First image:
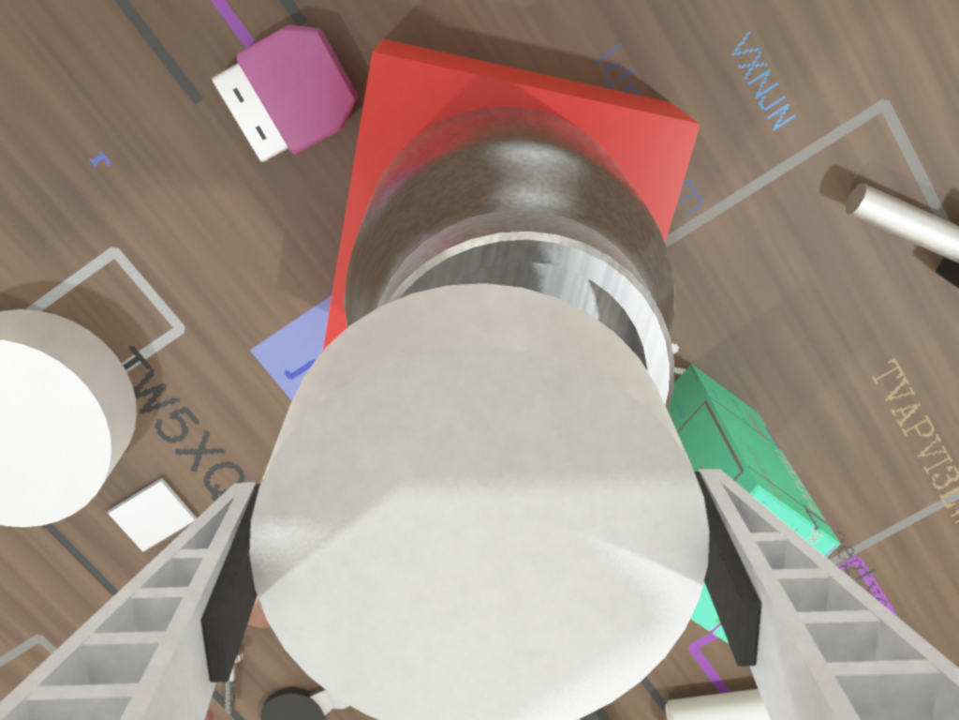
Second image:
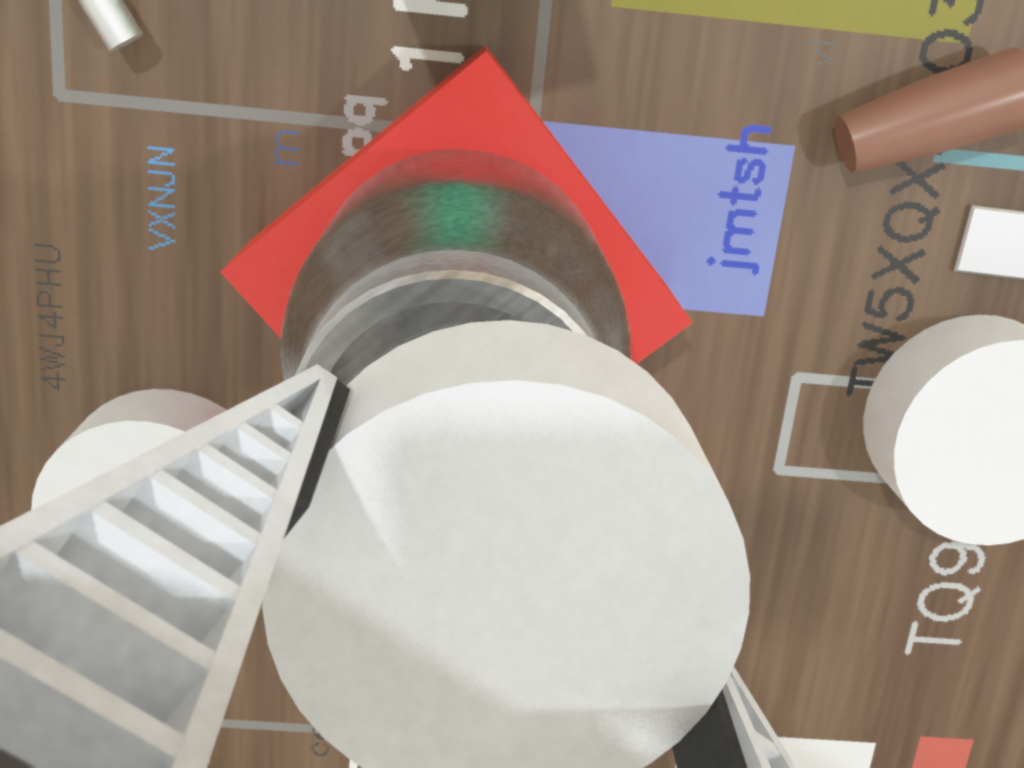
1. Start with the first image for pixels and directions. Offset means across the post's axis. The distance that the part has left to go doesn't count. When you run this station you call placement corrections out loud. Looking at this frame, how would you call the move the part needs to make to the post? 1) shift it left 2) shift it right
2
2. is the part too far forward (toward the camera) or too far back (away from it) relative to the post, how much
too far back, 1.7 mm
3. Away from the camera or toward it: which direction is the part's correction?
Toward the camera.
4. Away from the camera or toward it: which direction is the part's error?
Away from the camera.
